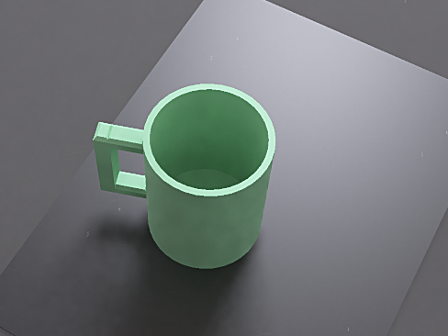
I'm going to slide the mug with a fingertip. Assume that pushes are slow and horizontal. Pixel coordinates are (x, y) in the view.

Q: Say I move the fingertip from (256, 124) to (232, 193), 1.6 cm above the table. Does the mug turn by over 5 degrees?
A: Yes
